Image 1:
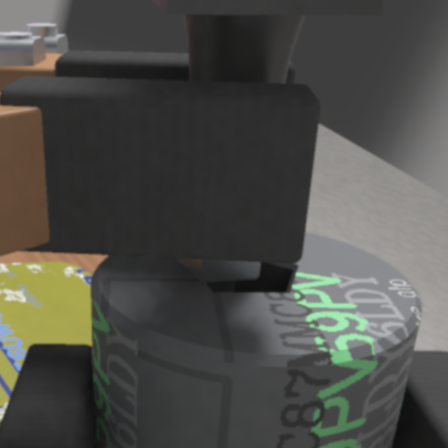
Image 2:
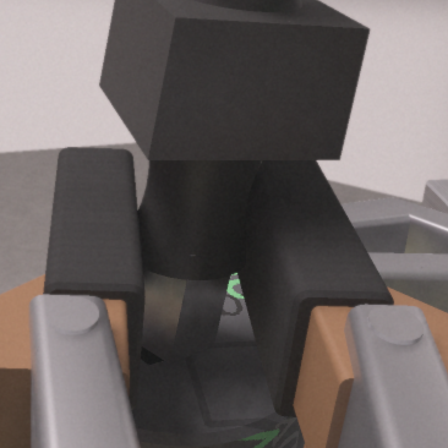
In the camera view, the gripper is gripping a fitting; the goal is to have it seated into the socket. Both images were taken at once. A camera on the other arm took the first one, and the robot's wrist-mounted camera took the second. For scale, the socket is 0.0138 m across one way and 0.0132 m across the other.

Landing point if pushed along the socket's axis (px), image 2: (167, 342)
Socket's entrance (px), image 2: (157, 325)
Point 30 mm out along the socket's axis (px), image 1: (267, 20)
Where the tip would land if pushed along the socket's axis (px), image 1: (219, 273)
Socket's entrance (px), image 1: (244, 271)
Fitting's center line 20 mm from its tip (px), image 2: (194, 202)
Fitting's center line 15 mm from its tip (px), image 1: (230, 148)
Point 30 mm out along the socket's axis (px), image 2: (174, 127)
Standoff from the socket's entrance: 1.5 mm
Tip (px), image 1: (219, 262)
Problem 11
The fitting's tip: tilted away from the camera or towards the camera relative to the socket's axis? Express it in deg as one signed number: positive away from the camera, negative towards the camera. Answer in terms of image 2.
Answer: -1
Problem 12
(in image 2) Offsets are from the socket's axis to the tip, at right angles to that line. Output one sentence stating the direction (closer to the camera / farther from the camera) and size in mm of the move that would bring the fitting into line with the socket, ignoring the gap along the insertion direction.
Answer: Move it 3.2 mm farther from the camera.
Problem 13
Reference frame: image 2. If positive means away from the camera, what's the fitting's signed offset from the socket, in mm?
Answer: -3.2 mm
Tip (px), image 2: (168, 333)
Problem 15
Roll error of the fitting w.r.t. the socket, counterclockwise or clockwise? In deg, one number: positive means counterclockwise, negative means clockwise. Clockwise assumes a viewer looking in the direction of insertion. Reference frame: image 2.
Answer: 8
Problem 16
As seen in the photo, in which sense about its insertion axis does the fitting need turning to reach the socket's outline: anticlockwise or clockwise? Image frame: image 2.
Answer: clockwise
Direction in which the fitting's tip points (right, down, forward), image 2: [-0.13, 0.91, 0.39]
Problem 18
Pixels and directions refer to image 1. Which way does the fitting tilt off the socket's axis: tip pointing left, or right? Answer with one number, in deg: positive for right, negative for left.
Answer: -1
